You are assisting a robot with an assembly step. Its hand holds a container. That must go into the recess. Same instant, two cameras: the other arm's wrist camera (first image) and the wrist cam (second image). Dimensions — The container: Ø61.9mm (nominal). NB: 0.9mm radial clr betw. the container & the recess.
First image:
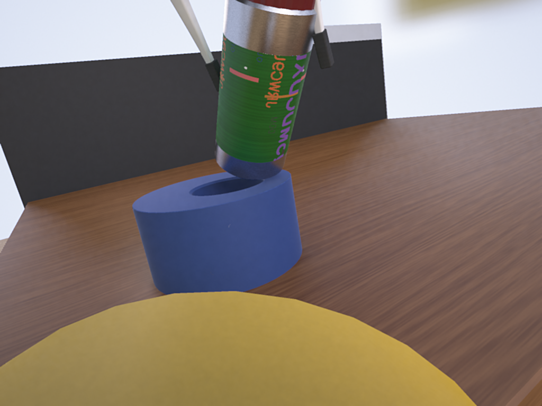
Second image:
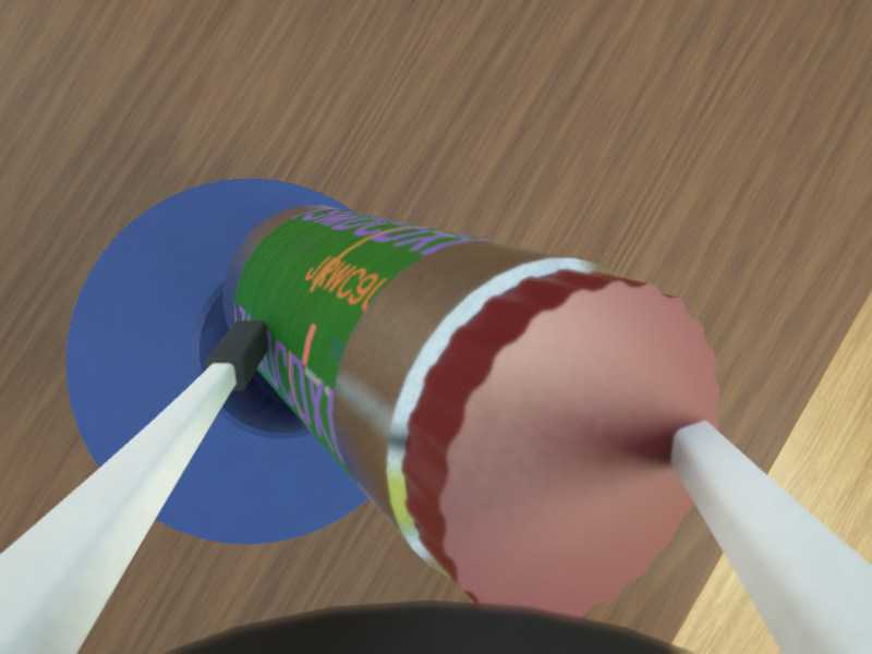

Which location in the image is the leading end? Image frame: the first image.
[249, 159]
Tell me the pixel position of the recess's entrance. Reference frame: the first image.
[227, 184]
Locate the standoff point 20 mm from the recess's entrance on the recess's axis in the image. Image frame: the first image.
[222, 162]
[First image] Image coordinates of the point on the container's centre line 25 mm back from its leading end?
[253, 135]
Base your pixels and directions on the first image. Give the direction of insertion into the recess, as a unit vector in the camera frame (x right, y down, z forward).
[0.16, 0.95, 0.26]
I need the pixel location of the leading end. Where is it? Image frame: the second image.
[312, 294]
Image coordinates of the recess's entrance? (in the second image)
[281, 349]
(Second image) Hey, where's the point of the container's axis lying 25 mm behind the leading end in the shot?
[338, 309]
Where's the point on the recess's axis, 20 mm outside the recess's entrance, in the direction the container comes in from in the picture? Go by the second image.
[267, 350]
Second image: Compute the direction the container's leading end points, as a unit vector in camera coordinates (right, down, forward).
[-0.48, -0.23, 0.84]
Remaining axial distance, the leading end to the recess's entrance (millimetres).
18 mm
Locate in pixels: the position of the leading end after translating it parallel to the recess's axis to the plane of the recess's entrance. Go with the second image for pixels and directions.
[321, 297]
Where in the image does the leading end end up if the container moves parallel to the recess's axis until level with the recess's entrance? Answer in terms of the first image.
[253, 178]
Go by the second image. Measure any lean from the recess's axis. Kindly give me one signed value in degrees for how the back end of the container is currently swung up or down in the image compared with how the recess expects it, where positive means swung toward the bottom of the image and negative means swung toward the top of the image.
+14.7°
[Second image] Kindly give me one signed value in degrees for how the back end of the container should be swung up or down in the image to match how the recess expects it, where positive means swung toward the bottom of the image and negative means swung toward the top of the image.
-14.7°
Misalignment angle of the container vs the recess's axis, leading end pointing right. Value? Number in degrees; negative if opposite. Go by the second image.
-28.9
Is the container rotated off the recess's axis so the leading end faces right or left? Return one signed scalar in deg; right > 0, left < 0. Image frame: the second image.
-28.9
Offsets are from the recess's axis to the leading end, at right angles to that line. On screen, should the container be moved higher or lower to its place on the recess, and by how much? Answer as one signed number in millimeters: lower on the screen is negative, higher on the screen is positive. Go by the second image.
-20 mm
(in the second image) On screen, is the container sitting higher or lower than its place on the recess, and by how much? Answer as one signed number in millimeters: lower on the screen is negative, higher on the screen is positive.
+20 mm
